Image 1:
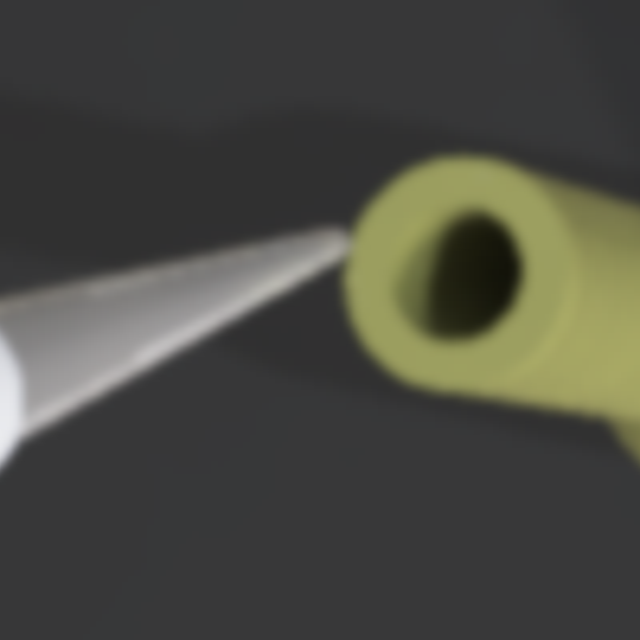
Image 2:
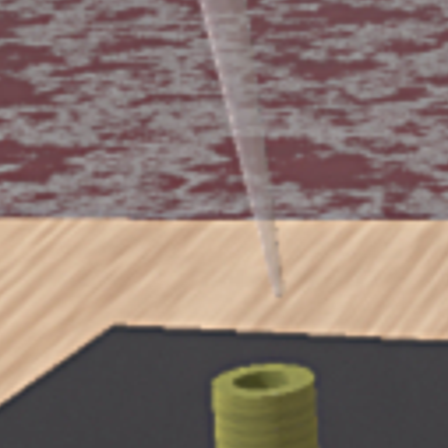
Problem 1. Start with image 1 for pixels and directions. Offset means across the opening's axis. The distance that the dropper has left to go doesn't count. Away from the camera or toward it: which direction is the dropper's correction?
Toward the camera.

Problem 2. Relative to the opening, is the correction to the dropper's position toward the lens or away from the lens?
Toward the lens

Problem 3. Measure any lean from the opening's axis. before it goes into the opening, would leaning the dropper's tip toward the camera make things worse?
no

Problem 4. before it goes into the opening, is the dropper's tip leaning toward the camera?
no

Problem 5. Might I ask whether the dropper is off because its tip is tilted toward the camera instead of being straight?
No

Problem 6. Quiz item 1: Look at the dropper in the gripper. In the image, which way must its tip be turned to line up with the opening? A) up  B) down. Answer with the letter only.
B

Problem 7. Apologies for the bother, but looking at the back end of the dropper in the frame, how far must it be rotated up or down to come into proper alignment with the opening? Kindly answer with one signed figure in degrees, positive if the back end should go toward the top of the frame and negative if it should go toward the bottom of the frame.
+12°
